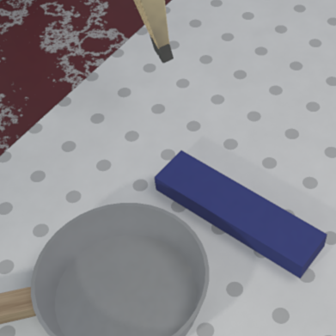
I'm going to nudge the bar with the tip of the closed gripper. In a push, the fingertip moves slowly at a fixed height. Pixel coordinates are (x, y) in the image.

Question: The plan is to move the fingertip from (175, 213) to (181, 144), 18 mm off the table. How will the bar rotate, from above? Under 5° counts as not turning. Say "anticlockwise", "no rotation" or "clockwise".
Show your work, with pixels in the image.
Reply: In the image, it goes mostly up.
The center of mass is at (237, 211).
The push's line passes left of the center of mass.
Pushing up, left of the center of mass, turns it clockwise.
Answer: clockwise
